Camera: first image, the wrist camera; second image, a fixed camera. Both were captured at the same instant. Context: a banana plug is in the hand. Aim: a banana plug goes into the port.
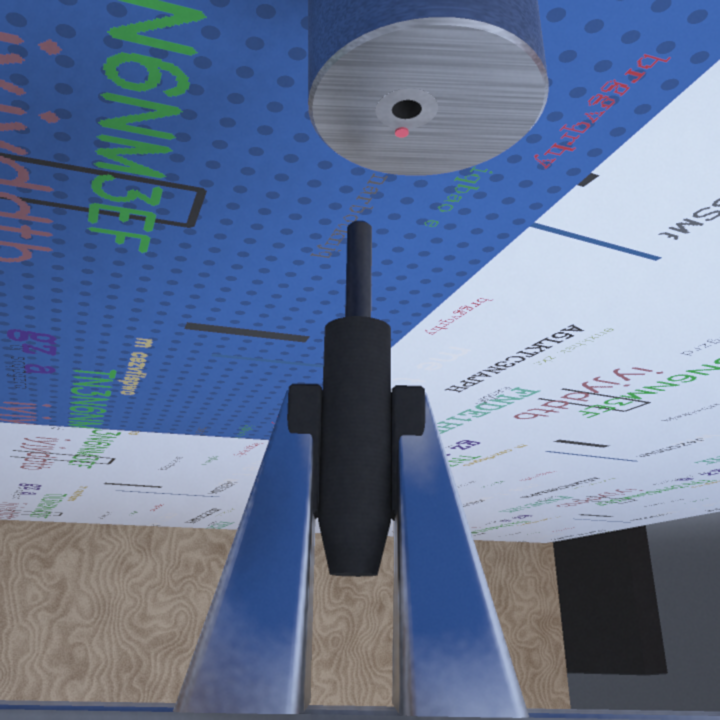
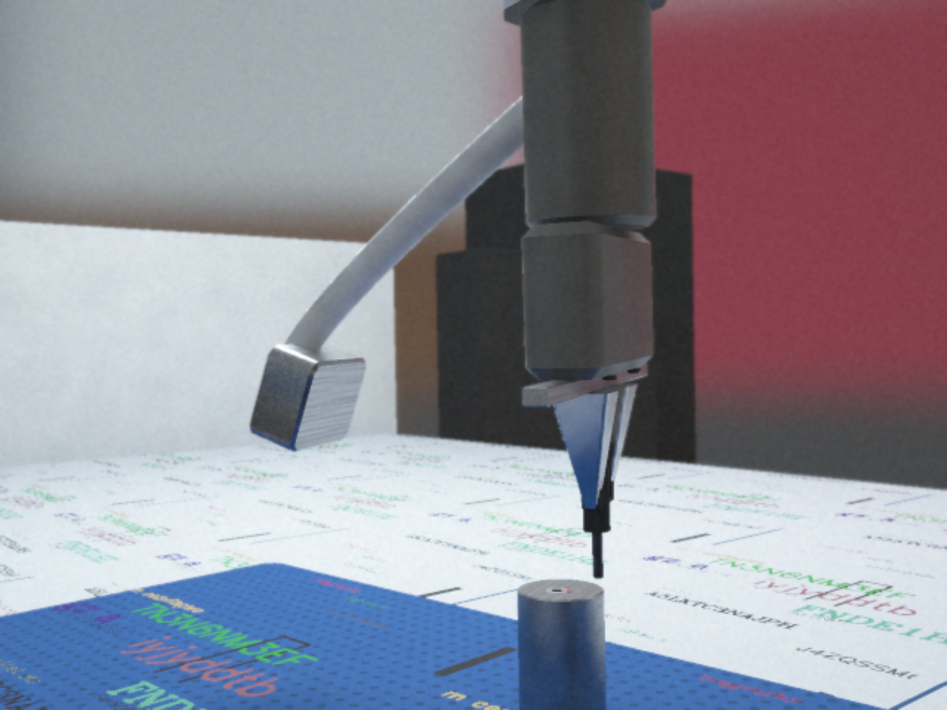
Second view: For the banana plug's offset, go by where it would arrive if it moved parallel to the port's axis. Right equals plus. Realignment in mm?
-15.5 mm
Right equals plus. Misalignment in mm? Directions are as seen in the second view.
15.5 mm
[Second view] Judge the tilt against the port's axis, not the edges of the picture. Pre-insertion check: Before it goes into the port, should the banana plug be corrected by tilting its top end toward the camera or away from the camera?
Its top end should be tilted 2° away from the camera.
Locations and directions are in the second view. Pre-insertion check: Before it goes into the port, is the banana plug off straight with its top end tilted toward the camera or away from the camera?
Its top end is tilted 2° toward the camera.
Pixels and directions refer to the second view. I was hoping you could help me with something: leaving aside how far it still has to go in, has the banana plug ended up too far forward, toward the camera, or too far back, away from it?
forward
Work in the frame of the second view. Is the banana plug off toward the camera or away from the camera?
toward the camera
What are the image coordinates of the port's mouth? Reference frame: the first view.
(406, 109)
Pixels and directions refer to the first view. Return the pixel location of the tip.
(359, 224)
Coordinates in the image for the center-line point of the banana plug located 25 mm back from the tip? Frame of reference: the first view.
(357, 372)
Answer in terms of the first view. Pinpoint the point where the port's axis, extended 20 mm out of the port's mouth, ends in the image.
(413, 234)
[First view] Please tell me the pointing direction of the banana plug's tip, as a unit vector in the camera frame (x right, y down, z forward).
[0.02, -0.94, 0.34]
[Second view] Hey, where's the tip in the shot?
(598, 578)
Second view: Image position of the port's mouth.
(557, 590)
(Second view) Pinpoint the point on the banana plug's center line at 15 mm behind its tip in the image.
(597, 538)
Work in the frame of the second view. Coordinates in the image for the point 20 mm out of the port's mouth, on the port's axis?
(556, 538)
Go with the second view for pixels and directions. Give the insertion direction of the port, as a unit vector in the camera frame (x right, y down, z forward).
[0.02, 1.00, 0.02]
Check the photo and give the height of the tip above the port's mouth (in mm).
7.7 mm
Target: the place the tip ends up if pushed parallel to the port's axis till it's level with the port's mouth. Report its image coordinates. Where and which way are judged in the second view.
(598, 599)
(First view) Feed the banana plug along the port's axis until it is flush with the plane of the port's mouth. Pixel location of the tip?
(358, 182)
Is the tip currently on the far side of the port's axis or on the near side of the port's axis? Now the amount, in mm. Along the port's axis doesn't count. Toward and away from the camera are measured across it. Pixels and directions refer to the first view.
Far side, 18.0 mm
